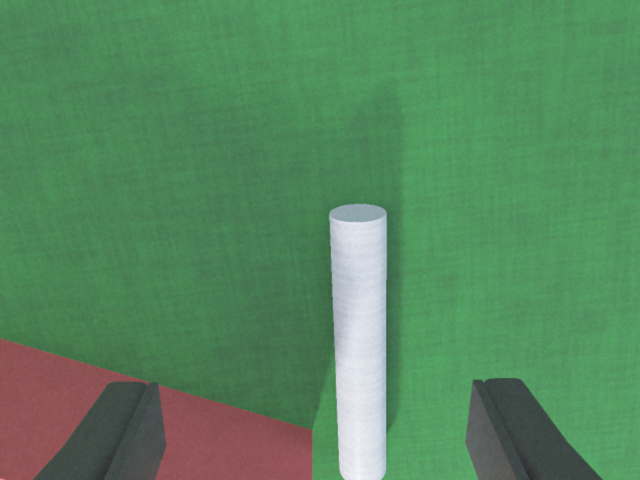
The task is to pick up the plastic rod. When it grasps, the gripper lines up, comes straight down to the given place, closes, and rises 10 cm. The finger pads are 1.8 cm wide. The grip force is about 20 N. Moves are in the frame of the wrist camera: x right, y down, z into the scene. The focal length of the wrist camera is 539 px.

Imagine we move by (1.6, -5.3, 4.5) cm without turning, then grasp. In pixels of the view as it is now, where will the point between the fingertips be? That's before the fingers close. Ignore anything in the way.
(367, 199)

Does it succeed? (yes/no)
yes

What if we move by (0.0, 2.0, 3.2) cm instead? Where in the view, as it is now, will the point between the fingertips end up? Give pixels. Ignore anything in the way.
(316, 444)

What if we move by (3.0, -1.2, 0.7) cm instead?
(436, 355)
